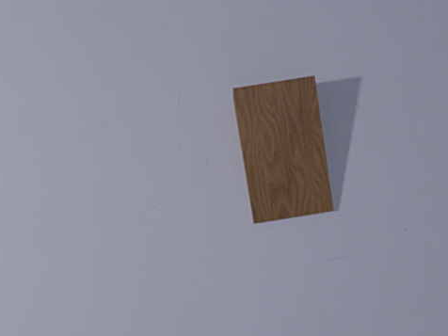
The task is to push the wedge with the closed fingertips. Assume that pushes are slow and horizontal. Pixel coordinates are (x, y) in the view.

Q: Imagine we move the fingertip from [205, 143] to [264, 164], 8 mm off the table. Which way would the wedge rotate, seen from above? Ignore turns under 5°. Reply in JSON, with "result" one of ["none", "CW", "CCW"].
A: {"result": "CCW"}
